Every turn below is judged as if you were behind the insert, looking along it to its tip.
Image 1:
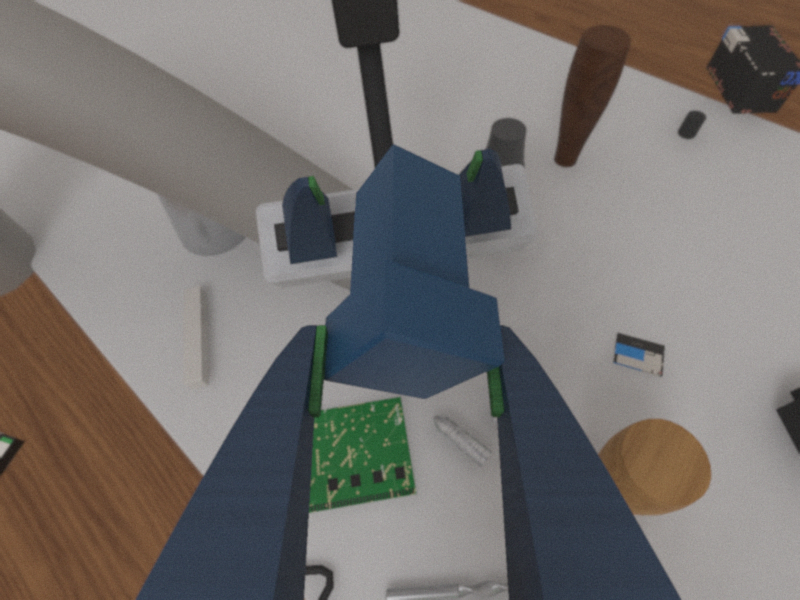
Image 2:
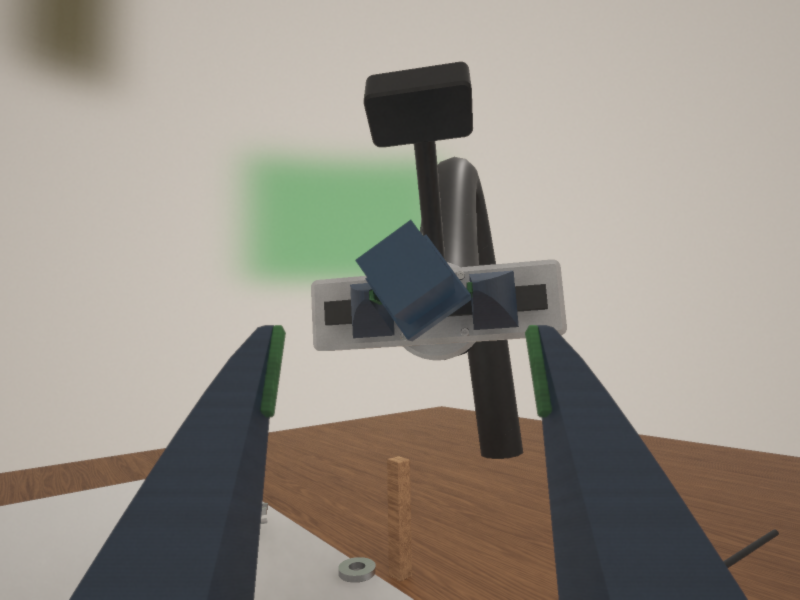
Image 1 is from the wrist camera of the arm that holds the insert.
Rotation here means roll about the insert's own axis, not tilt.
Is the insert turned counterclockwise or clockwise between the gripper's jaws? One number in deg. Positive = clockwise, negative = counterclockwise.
31

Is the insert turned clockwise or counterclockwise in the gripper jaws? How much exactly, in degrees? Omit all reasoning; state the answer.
clockwise, 31°

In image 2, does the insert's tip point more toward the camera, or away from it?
toward
